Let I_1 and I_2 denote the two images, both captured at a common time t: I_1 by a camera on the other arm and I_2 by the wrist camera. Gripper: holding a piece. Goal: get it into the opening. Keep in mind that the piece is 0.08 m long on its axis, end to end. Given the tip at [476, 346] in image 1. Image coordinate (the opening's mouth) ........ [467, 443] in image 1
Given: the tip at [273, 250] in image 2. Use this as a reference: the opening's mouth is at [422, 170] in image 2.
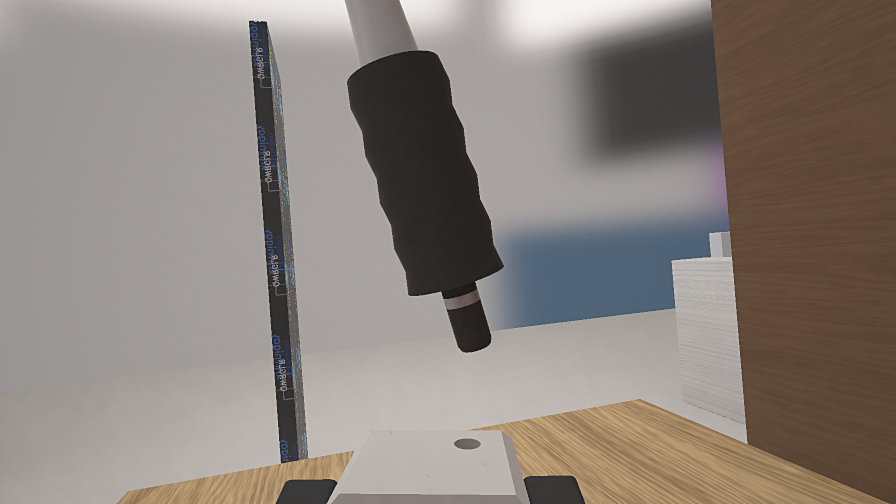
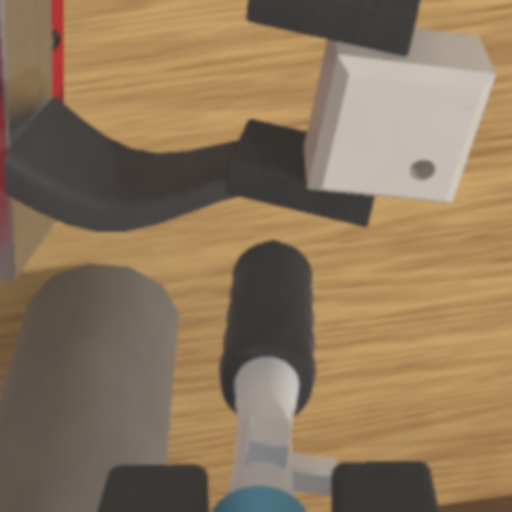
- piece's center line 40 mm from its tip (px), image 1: [380, 30]
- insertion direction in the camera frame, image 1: [0.00, 1.00, 0.00]
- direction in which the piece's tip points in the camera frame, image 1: [0.29, 0.95, 0.08]
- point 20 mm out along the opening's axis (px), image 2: [442, 244]
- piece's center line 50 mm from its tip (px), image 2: [262, 474]
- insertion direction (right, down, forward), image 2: [-0.05, -0.52, 0.85]
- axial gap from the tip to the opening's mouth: 24 mm
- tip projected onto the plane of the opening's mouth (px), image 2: [271, 157]

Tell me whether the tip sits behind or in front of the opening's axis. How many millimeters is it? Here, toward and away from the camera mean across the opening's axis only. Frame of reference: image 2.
in front, 8 mm

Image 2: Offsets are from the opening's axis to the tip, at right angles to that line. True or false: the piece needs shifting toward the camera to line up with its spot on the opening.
False

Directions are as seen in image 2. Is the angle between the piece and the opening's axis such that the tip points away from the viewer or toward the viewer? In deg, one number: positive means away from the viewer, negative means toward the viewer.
17.1

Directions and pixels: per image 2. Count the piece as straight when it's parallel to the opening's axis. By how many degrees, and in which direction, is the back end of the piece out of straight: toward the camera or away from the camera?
17.1°, toward the camera
